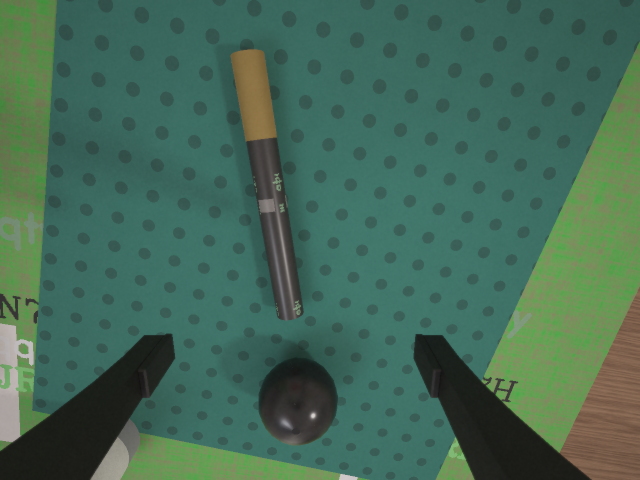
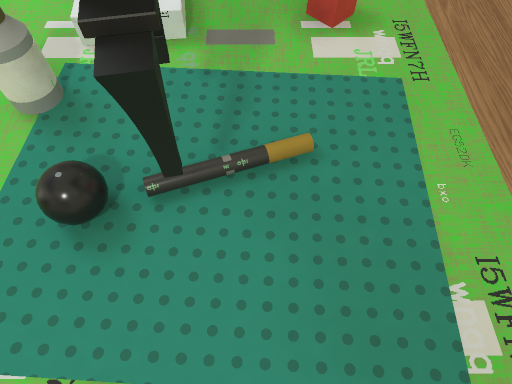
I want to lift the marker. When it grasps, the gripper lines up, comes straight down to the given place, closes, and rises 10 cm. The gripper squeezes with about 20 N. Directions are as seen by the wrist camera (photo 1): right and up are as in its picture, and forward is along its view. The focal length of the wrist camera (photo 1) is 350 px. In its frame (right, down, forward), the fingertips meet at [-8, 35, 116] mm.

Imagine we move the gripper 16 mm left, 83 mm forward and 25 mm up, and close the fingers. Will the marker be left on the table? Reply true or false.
false

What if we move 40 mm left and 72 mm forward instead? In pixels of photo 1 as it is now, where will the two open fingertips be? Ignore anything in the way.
[156, 304] and [304, 305]

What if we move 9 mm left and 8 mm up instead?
[148, 322] and [387, 322]

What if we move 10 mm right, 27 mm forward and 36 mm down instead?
[225, 413] and [419, 413]

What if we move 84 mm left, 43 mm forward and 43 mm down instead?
[27, 412] and [203, 412]

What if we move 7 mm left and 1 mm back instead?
[152, 346] and [394, 346]

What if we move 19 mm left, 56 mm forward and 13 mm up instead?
[183, 284] and [345, 285]

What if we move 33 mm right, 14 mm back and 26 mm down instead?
[270, 449] and [541, 448]
